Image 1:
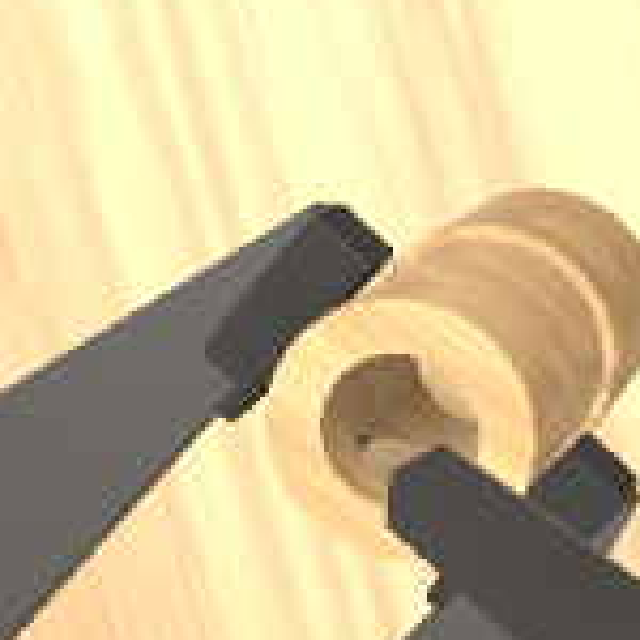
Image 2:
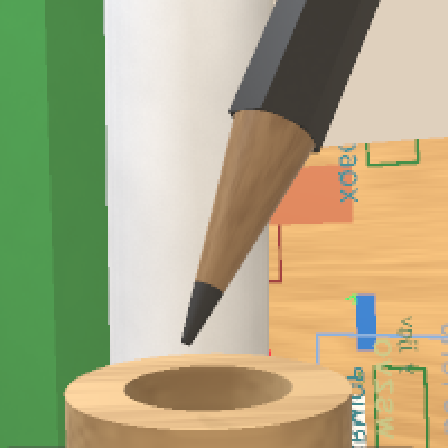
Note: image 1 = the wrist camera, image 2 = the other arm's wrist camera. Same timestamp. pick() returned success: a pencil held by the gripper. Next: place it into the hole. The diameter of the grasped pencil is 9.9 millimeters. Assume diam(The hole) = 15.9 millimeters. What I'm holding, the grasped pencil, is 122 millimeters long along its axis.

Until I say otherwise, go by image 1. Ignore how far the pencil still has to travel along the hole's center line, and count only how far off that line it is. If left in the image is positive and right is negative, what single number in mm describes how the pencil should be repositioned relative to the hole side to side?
-2 mm

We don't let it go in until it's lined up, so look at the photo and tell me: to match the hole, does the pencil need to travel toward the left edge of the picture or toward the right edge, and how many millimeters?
Toward the right edge, 2 mm

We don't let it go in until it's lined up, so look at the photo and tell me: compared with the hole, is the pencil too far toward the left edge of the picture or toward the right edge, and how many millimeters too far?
Toward the left edge, 2 mm

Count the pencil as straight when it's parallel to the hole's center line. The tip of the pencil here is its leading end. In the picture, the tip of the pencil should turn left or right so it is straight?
right

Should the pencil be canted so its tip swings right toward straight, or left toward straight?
Right
